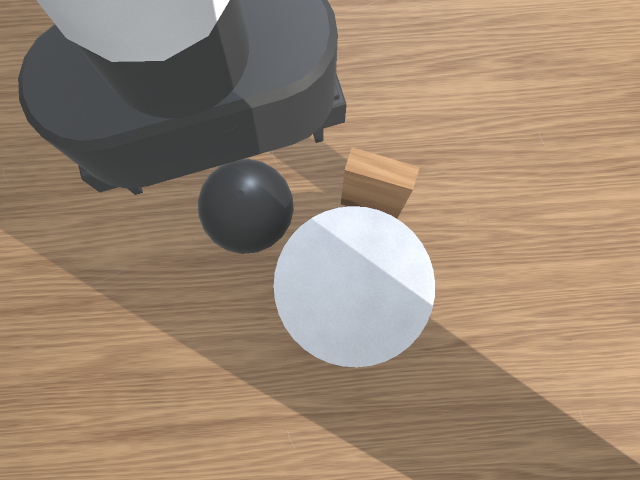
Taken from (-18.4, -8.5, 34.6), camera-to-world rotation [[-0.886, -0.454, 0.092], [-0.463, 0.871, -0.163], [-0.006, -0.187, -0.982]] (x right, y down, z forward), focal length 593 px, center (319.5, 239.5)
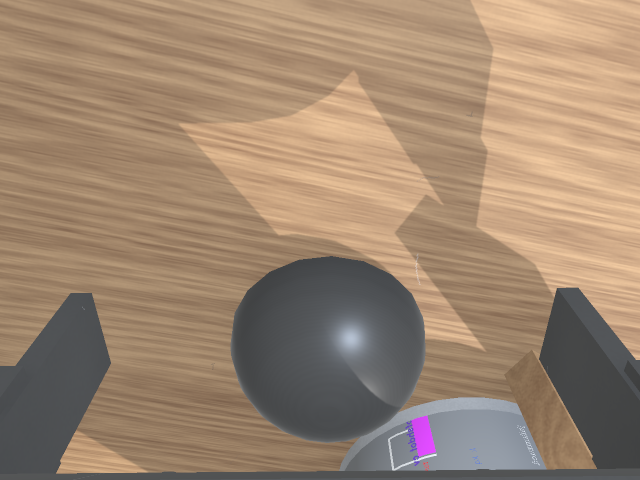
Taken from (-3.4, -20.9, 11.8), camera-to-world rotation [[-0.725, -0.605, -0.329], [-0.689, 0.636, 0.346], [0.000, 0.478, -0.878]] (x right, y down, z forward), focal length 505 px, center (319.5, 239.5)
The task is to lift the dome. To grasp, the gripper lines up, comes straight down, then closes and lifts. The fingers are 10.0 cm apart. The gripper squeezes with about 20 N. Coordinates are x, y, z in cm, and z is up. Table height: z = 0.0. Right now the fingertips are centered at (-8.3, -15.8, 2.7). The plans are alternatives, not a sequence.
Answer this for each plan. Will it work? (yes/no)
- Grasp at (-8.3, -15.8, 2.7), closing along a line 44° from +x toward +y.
no
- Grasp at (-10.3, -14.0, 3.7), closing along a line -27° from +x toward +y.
no
